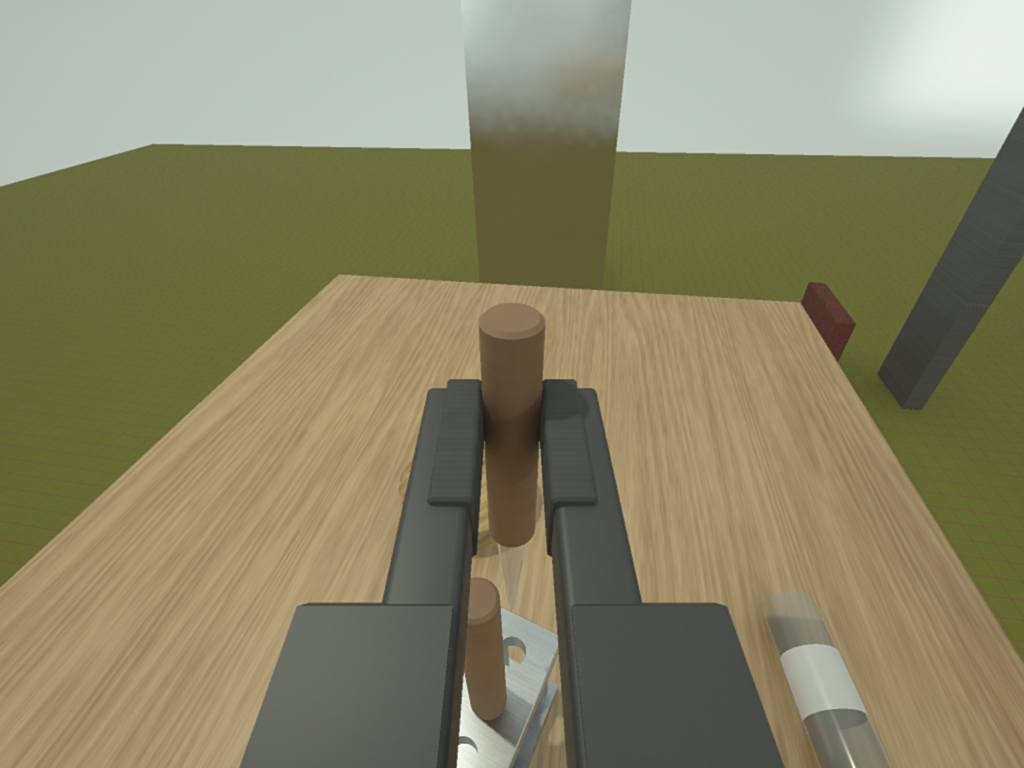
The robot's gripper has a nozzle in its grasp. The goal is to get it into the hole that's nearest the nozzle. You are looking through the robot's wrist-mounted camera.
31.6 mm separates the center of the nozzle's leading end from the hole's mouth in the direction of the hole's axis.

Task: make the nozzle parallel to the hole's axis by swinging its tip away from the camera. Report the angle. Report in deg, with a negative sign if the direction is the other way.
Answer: -1
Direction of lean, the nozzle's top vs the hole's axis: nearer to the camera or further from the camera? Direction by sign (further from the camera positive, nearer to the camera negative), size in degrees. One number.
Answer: -1
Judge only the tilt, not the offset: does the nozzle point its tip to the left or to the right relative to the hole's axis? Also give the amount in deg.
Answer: Left, 1°
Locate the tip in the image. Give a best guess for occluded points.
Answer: x=511, y=608
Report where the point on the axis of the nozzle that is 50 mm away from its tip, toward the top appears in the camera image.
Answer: x=511, y=519
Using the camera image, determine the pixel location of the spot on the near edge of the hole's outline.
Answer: x=512, y=666
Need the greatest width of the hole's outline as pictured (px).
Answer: 30 px
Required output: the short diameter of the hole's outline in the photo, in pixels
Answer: 28 px
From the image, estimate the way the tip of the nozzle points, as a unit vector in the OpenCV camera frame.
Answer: [0.00, 0.78, 0.62]
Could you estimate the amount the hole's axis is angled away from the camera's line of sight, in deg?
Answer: 23°
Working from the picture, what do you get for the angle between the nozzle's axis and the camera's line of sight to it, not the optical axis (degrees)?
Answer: 27°
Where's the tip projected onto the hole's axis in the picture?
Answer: x=509, y=609
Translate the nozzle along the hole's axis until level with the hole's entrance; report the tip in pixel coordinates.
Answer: x=513, y=650
